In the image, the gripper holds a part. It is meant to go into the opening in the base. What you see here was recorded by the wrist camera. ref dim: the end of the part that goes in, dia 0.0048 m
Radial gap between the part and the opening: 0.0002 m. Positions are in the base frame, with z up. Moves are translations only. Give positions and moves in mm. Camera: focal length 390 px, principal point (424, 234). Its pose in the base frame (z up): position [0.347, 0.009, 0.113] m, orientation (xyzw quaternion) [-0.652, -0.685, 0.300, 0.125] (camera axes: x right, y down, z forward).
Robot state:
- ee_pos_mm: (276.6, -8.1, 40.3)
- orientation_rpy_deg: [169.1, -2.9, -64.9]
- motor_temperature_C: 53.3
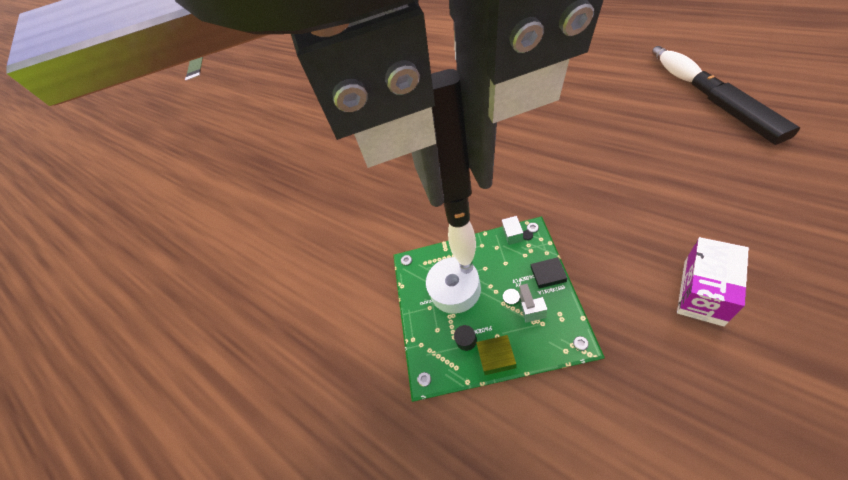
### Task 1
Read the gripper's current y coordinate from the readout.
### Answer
-8.1
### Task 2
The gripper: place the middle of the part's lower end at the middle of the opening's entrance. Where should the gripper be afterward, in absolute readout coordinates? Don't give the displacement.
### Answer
(280.8, -13.2, 40.1)
